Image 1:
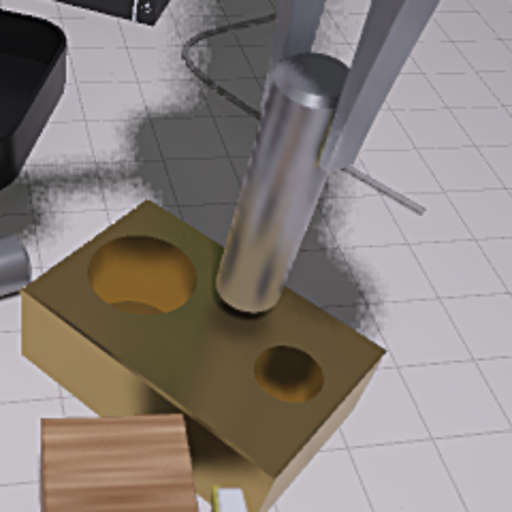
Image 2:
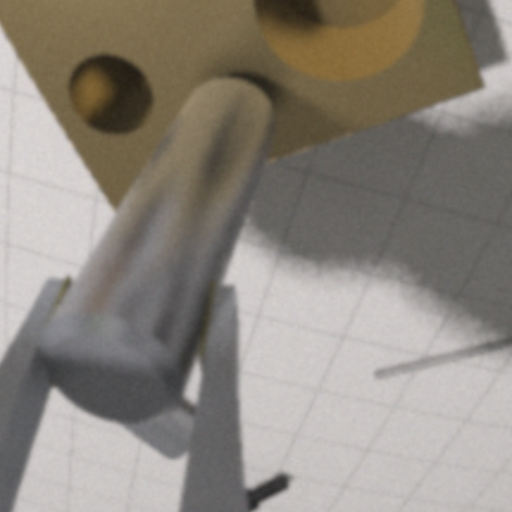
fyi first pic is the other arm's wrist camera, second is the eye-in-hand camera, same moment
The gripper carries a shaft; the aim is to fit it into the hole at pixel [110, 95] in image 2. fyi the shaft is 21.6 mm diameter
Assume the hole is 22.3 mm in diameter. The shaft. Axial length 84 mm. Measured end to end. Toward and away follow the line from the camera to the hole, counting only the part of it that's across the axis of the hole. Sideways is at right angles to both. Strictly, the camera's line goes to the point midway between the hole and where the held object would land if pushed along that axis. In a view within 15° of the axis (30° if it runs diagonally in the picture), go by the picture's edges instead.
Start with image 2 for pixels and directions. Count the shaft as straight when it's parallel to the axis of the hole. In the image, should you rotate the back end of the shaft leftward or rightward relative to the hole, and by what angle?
Rightward, 4°
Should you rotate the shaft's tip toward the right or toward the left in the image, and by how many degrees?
Toward the left, 4°
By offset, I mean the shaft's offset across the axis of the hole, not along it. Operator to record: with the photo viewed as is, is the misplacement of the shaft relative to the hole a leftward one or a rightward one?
Rightward
